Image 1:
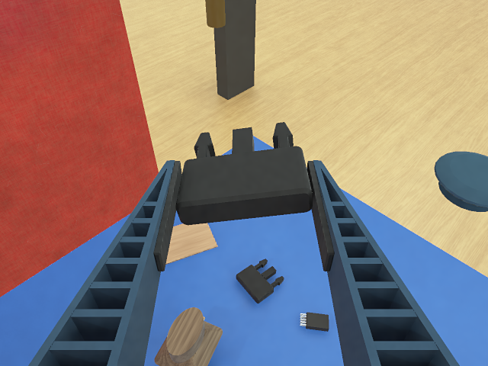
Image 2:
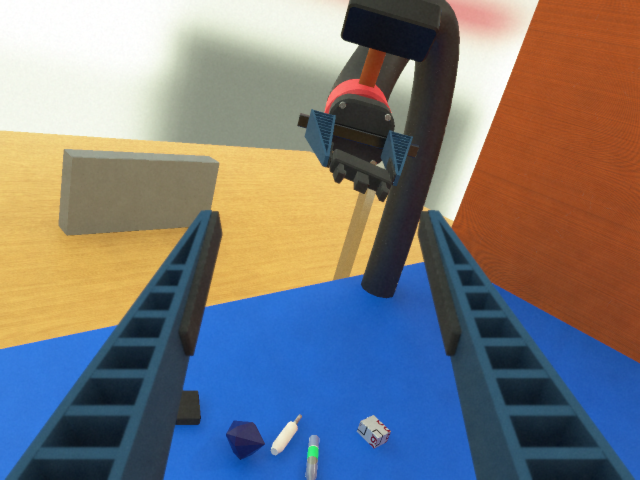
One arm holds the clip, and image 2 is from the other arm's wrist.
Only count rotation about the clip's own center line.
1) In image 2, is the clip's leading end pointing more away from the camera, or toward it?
toward

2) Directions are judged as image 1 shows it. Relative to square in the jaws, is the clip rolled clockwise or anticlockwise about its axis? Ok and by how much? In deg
anticlockwise, 8.4°

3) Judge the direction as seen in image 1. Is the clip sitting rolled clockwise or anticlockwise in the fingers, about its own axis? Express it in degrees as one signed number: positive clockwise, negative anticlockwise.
-8.4

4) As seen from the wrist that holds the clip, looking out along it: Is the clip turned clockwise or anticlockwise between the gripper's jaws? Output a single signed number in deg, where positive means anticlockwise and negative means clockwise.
8.4
